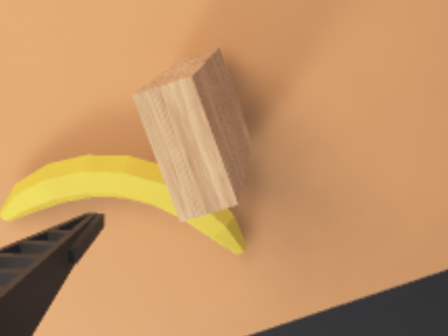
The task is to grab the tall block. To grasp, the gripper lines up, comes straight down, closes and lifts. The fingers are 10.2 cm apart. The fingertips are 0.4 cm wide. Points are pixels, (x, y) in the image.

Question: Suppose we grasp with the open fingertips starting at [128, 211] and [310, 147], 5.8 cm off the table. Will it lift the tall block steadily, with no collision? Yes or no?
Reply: Yes
